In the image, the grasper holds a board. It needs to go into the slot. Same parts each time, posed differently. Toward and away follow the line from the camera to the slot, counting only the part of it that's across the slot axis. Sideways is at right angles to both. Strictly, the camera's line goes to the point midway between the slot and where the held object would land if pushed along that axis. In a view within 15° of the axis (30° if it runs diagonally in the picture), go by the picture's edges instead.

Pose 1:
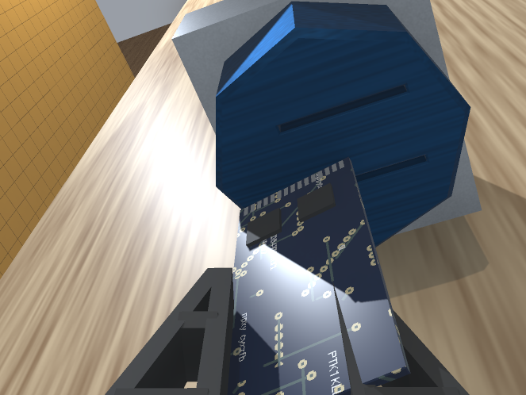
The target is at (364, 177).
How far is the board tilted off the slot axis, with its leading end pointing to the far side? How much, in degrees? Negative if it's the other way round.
3

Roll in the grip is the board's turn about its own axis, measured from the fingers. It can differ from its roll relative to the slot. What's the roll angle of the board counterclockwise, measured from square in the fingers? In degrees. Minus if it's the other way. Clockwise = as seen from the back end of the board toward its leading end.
30

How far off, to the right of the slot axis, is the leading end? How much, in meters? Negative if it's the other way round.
-0.0184

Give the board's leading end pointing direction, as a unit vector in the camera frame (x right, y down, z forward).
[0.01, -0.38, 0.93]

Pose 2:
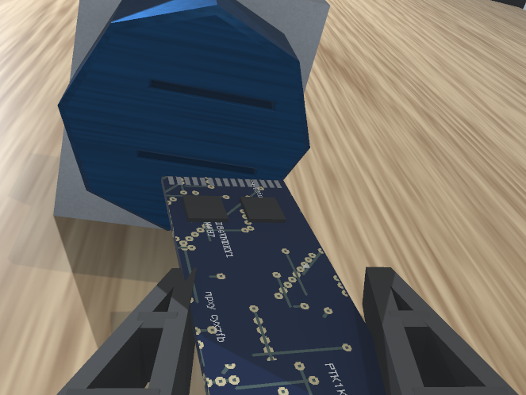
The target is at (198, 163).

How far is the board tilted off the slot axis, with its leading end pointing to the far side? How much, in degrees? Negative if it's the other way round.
-2

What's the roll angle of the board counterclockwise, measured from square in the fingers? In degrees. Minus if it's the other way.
-13

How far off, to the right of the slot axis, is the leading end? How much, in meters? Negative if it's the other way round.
0.0066

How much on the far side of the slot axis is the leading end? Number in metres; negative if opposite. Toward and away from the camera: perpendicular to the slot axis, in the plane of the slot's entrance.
-0.0010

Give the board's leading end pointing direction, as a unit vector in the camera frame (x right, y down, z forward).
[-0.28, -0.43, 0.86]

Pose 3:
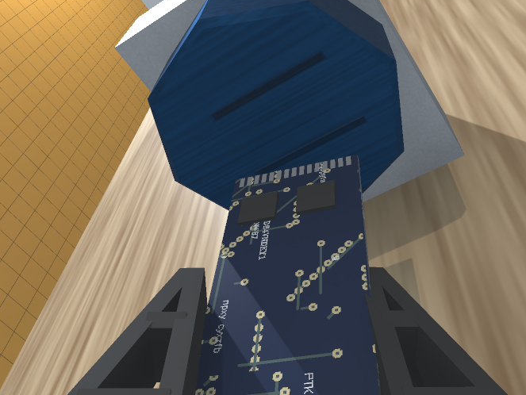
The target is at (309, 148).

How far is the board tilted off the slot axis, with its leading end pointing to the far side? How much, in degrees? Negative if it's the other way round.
-1

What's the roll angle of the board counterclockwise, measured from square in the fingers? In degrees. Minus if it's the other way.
18

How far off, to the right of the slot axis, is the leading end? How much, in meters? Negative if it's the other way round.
-0.0036

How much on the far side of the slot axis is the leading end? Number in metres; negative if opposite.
0.0027

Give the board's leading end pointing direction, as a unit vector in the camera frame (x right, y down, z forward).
[0.09, -0.50, 0.86]

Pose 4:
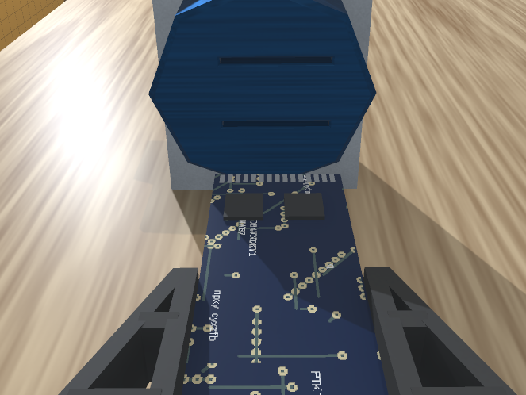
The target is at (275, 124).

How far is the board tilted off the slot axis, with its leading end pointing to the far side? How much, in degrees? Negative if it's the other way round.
0

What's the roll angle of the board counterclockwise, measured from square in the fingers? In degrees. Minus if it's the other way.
0

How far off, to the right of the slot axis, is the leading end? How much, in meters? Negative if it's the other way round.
0.0000

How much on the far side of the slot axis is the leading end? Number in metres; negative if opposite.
0.0000

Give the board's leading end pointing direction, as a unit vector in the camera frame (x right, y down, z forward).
[0.00, -0.45, 0.89]

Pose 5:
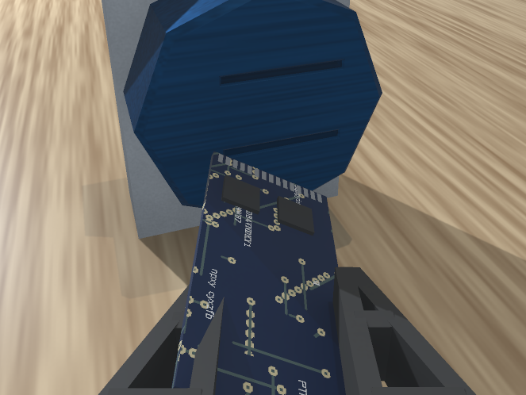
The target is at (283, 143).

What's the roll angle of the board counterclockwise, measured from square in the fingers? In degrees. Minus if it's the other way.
-26

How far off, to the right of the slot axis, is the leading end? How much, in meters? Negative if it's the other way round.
-0.0078

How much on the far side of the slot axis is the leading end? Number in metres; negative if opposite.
0.0011

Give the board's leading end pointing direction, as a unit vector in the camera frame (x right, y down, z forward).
[0.00, -0.45, 0.89]

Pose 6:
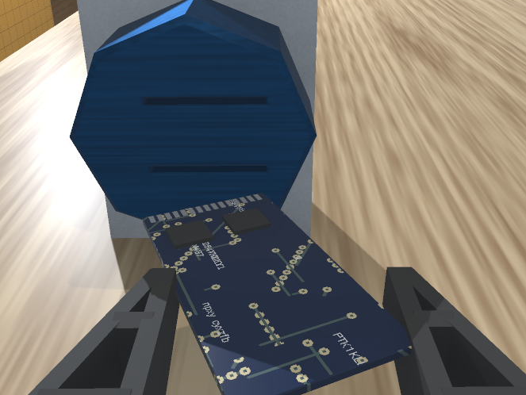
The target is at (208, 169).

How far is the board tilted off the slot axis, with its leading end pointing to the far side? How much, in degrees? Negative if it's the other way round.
13

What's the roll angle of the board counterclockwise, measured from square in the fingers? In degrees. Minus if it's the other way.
2

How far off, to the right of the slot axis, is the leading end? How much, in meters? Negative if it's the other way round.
0.0010

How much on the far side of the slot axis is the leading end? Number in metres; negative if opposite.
0.0029

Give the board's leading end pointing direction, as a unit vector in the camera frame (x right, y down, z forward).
[-0.39, -0.23, 0.89]

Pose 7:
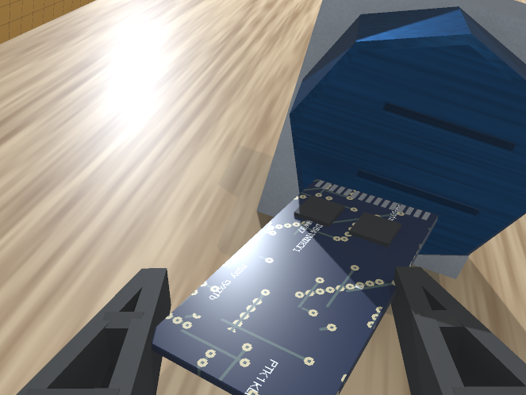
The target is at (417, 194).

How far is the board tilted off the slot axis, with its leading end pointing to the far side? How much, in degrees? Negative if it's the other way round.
6

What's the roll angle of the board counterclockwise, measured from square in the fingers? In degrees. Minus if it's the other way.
-2

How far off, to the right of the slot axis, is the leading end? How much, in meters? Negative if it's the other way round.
-0.0110

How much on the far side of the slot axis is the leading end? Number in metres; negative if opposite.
-0.0035

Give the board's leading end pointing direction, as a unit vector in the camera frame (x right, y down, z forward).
[0.52, -0.31, 0.80]

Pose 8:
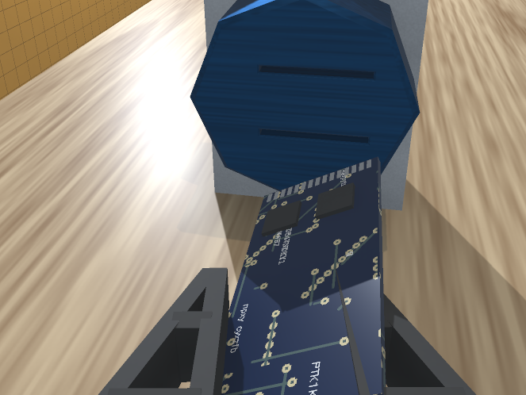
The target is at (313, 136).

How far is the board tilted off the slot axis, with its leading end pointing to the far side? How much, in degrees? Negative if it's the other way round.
0

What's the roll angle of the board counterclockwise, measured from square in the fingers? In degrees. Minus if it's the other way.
27

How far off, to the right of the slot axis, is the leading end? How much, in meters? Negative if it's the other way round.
0.0040

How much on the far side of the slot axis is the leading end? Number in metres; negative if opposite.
-0.0016

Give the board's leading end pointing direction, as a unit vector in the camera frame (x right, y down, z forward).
[0.17, -0.43, 0.89]
